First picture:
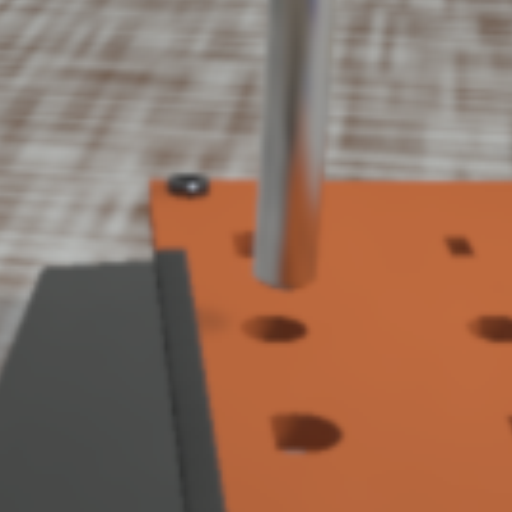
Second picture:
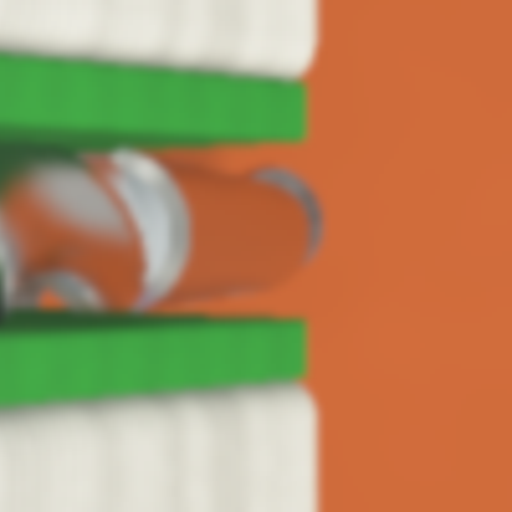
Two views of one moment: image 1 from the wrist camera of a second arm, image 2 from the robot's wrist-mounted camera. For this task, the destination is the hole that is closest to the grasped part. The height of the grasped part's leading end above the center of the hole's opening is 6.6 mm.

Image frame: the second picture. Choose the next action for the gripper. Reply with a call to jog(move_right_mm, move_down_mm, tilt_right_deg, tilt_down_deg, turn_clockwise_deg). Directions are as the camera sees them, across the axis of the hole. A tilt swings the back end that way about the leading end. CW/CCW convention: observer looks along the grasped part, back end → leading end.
jog(-0.5, -0.9, -1, 0, 0)
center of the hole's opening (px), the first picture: [274, 328]
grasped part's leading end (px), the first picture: [284, 280]
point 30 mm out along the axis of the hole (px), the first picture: [286, 90]
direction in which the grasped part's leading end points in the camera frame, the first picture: [-0.01, 0.97, 0.26]
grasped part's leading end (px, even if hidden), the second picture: [256, 236]
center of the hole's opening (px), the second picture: [266, 223]
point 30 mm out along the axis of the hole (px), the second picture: [174, 219]
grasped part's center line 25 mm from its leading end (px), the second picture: [182, 234]
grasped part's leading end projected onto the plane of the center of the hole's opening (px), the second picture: [272, 236]
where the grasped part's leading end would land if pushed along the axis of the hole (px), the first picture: [281, 331]
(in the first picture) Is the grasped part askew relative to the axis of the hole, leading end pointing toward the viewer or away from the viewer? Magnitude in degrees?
0.5° toward
